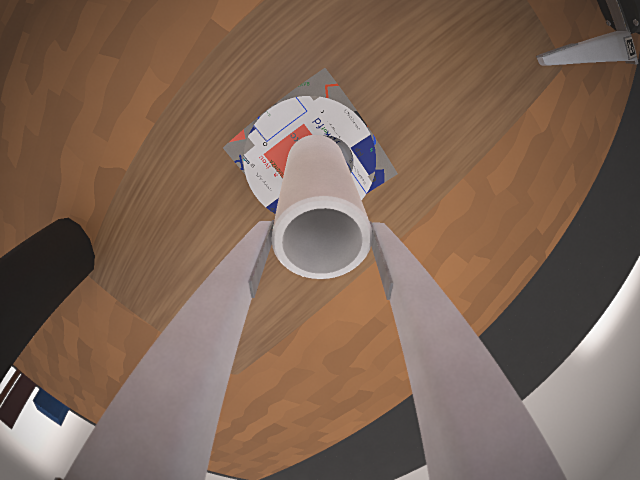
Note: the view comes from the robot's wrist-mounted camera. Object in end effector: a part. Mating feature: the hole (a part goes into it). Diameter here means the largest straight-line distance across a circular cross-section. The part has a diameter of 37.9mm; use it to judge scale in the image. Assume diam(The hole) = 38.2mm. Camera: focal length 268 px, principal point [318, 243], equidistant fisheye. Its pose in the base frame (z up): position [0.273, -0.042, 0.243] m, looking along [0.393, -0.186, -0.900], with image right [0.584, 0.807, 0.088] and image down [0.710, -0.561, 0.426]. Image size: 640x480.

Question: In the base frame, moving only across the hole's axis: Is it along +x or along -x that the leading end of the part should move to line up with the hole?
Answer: +x

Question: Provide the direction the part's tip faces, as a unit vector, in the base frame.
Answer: [-0.12, 0.15, -0.98]

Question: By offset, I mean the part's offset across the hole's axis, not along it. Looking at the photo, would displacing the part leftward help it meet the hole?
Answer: No

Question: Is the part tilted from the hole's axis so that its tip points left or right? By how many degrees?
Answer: left, 3°

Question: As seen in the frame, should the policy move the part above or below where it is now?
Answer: Below

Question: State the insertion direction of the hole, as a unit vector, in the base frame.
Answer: [0.00, 0.13, -0.99]

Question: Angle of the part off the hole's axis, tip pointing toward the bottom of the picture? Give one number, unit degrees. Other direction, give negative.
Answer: -6

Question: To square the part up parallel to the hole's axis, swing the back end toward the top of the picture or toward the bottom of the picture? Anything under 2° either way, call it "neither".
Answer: up
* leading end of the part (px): [315, 161]
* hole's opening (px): [326, 162]
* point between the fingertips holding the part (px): [321, 227]
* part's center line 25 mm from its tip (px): [316, 175]
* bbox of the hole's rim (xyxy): [298, 135, 353, 188]

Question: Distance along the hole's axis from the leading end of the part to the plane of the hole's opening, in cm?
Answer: Can't tell exactly when looking along the axis: roughly 0.00 to 1.80 cm. A side view would help.
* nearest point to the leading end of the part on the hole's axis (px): [326, 164]
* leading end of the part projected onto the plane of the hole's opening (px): [315, 160]
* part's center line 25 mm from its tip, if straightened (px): [314, 170]
